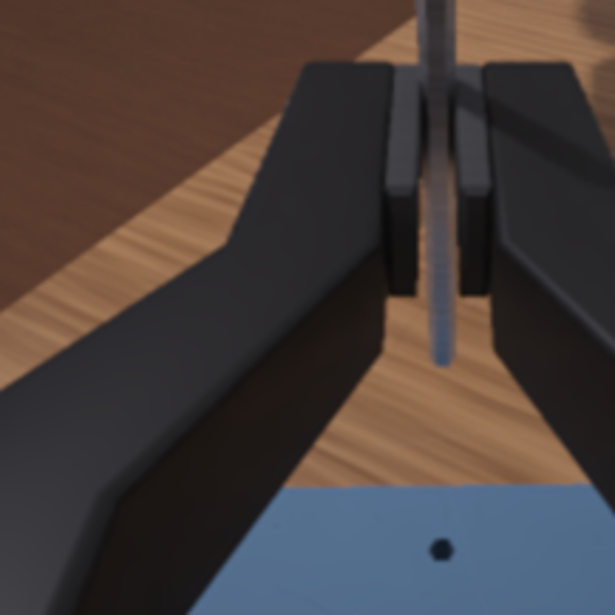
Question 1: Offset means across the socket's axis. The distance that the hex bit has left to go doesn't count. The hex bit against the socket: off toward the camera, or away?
toward the camera
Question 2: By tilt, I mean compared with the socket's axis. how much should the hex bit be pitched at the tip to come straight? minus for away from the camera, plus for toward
+13.9°
